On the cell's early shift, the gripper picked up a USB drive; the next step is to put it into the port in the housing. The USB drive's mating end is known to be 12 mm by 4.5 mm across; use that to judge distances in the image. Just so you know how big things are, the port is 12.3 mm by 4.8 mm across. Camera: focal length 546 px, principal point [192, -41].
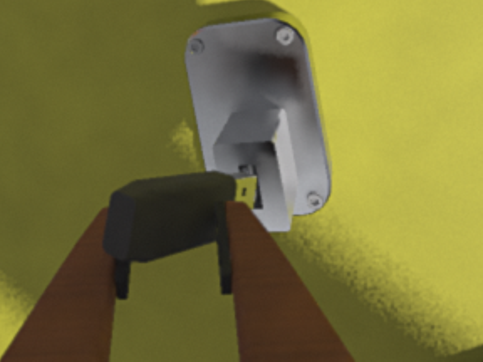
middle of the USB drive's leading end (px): [246, 198]
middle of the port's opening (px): [250, 187]
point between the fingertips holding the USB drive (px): [174, 211]
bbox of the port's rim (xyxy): [237, 164, 263, 209]
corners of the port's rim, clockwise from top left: [237, 165], [255, 164], [263, 209], [246, 209]
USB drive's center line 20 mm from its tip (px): [200, 207]
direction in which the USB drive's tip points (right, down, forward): [0.59, 0.23, 0.77]
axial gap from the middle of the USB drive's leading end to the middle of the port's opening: 0.0053 m
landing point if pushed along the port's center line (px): [250, 187]
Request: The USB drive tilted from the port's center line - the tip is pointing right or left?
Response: right
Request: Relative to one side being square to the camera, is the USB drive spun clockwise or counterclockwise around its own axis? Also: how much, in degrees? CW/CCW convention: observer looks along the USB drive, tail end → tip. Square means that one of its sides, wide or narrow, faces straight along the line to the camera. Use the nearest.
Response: 24 deg clockwise
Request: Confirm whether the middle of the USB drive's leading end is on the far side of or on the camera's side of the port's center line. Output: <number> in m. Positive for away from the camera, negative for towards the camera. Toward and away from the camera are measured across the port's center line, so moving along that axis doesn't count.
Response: 0.0001
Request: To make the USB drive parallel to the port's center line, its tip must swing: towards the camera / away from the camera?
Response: towards
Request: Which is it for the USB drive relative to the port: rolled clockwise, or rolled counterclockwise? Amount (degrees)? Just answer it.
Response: 12 deg clockwise
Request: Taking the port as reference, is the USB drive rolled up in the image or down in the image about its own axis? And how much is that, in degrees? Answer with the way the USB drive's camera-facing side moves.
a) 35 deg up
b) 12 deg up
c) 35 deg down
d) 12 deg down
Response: d
